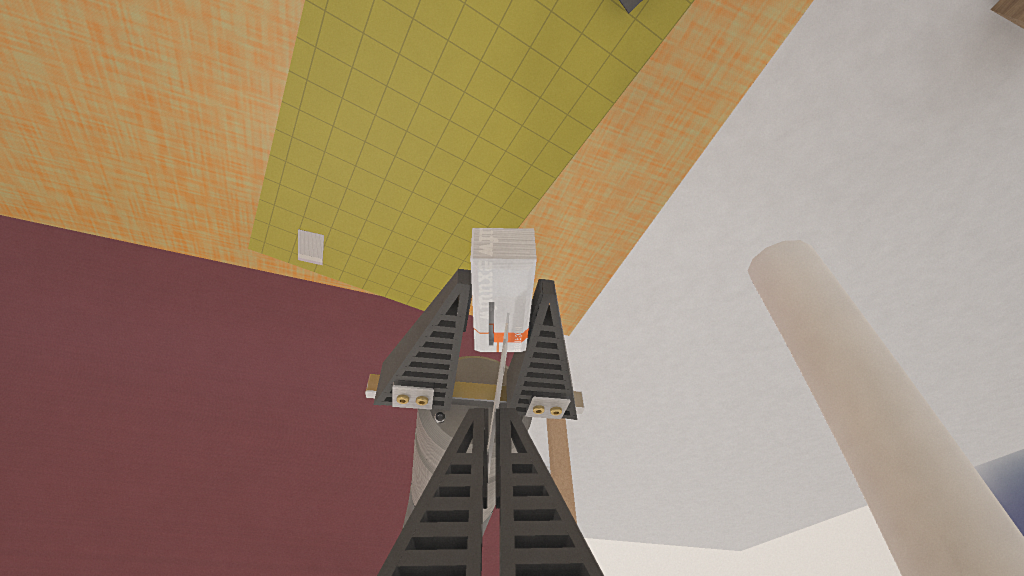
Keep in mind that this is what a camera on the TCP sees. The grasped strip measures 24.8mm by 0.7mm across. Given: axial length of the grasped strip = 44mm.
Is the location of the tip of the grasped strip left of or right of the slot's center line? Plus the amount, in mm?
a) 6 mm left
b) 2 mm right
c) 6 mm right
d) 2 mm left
c
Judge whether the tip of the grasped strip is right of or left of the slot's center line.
Right
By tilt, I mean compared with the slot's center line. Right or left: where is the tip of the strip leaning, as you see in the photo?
right
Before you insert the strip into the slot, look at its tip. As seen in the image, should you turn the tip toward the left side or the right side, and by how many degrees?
The left side, 8 degrees
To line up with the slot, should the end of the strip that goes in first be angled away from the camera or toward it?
away
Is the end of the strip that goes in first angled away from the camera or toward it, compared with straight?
toward
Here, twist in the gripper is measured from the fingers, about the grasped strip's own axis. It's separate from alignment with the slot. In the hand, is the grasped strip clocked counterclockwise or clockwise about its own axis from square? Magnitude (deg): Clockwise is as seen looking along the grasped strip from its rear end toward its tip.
0 degrees
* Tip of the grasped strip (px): (507, 332)
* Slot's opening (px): (491, 325)
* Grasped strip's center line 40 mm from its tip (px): (490, 449)
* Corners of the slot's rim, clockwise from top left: (488, 302), (494, 302), (493, 346), (488, 346)
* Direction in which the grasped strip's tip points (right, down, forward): [0.12, -0.79, 0.61]
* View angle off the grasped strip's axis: 58 degrees
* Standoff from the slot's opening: 3 mm
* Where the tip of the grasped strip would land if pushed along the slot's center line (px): (507, 325)
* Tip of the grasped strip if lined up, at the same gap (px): (491, 333)
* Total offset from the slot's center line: 6 mm
